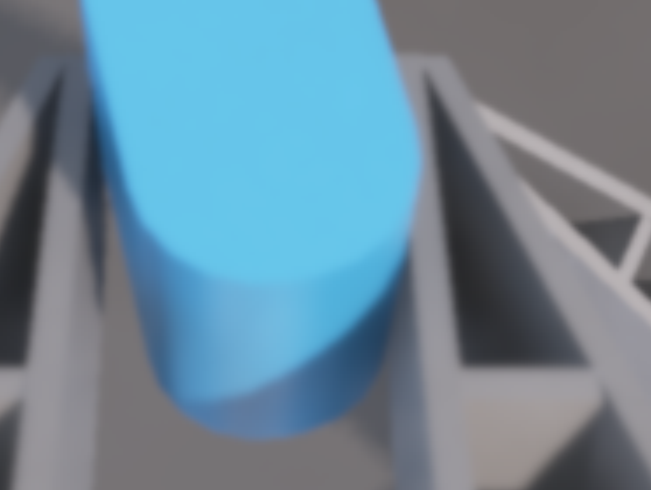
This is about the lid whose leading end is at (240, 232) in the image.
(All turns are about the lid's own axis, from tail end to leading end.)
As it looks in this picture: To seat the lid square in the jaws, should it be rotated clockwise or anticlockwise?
Clockwise
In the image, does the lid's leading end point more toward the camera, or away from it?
Away
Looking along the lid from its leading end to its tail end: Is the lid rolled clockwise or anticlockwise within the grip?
Clockwise
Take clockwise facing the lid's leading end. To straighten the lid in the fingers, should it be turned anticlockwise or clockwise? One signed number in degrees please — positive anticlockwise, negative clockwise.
13
